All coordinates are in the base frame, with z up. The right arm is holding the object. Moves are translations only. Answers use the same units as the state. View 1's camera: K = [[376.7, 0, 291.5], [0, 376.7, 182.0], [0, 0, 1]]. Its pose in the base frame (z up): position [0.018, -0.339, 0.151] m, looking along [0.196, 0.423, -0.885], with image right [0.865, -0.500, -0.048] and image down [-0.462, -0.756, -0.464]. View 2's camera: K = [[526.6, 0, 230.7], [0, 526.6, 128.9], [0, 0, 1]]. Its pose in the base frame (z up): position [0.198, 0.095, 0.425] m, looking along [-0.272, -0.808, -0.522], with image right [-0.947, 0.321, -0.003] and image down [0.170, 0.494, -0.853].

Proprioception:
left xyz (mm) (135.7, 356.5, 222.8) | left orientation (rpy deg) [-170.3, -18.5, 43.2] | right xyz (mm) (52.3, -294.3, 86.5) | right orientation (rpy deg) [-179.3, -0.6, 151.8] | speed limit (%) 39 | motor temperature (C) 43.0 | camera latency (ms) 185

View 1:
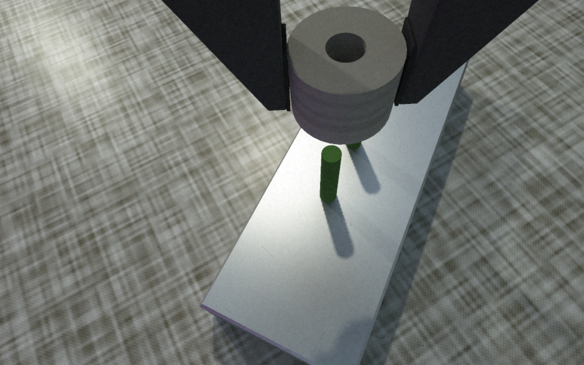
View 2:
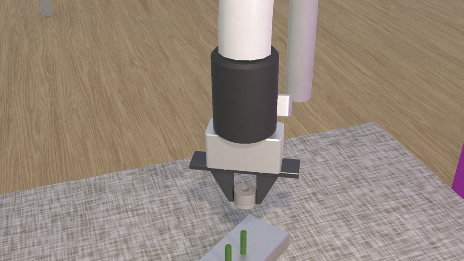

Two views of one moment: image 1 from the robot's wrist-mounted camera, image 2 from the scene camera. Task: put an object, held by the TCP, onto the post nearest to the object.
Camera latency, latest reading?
185 ms

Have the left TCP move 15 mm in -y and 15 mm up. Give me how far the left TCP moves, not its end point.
(0.0, -15.0, 15.0)

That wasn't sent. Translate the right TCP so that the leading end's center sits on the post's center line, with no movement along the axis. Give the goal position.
(55.7, -287.8, 86.5)
